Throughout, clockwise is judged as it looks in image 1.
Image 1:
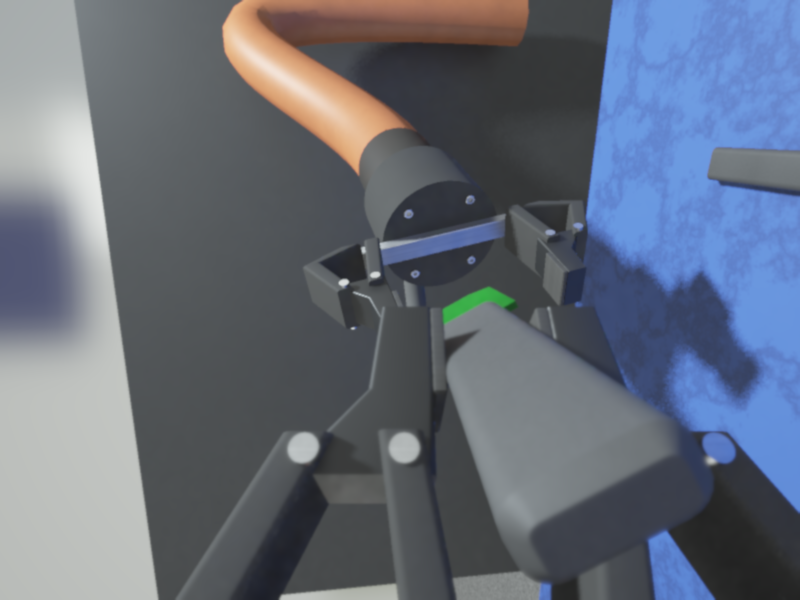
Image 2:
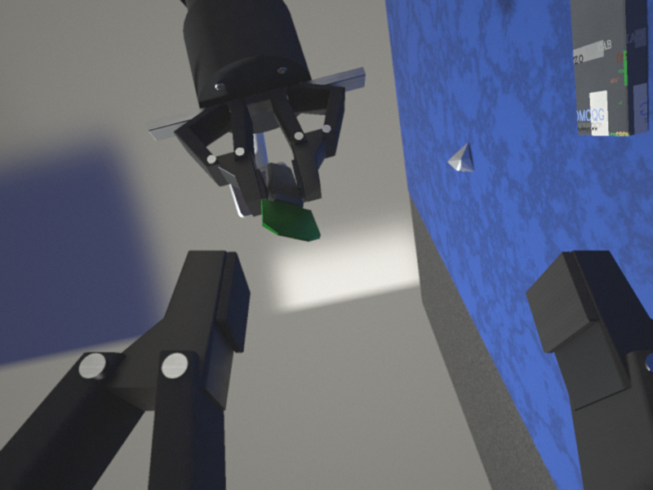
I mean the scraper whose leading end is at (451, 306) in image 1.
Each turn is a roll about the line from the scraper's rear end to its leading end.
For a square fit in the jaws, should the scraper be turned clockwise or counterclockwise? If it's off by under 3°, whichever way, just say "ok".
clockwise
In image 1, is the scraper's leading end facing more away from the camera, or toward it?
away
